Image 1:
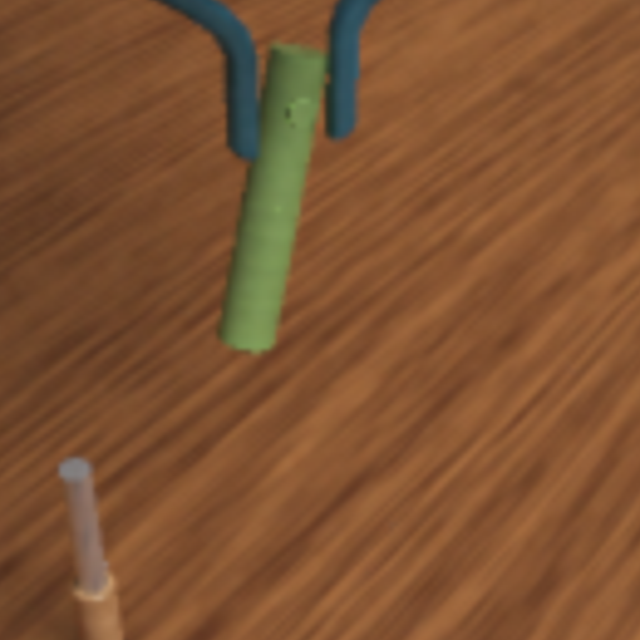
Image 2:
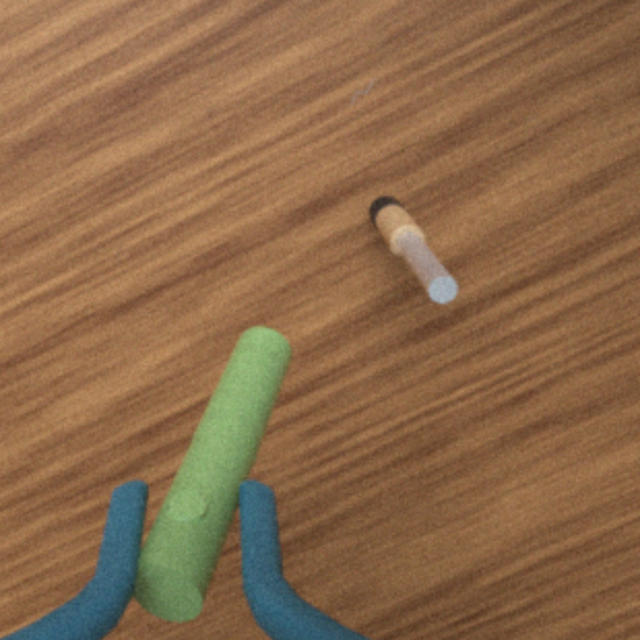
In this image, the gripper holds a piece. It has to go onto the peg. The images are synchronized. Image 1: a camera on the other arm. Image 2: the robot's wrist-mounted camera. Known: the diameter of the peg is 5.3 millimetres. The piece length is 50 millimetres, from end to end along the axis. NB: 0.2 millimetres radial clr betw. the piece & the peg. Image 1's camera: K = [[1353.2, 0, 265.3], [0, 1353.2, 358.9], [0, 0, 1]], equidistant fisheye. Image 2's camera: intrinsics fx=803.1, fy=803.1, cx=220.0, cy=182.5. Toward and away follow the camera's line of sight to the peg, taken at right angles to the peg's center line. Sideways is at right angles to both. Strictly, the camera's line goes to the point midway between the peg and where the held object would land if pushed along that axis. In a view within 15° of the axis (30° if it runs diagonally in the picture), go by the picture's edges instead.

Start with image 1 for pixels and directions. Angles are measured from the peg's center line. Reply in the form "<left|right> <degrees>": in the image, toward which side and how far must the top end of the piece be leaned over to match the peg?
left 13

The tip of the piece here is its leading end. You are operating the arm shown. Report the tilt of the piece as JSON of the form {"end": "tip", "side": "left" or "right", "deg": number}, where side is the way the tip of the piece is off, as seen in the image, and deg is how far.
{"end": "tip", "side": "left", "deg": 13}

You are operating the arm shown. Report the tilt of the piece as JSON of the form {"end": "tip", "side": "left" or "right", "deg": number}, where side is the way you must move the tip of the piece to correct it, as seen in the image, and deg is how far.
{"end": "tip", "side": "right", "deg": 13}

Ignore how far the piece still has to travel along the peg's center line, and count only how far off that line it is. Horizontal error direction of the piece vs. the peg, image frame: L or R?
R

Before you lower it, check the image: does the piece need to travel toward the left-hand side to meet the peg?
Yes

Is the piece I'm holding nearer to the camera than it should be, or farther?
It's farther than it should be.

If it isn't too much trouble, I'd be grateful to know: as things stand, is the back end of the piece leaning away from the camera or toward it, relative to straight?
Away

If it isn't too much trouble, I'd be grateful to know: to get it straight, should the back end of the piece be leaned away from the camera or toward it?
Toward

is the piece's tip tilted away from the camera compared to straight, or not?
no
